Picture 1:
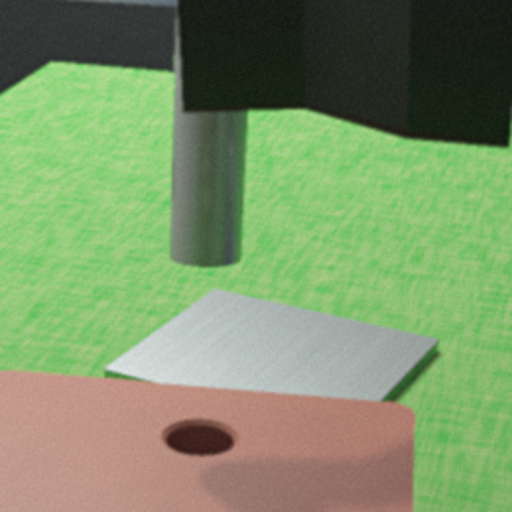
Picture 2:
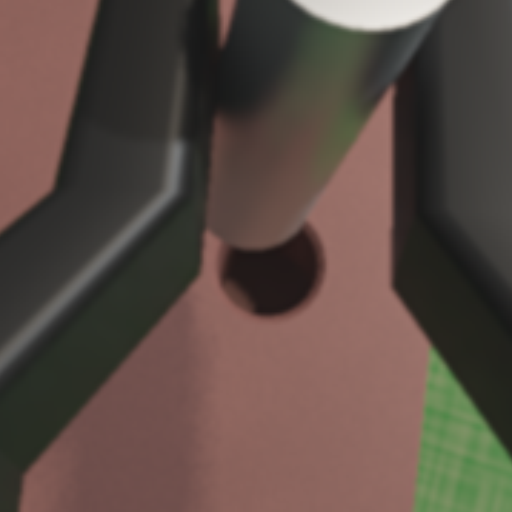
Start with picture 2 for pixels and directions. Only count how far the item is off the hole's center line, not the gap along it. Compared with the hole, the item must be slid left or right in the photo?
Right
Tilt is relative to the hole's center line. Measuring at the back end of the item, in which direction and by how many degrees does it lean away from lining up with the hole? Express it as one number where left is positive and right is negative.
-7°
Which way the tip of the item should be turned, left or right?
It should be turned to the right.
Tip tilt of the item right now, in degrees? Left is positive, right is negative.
+7°
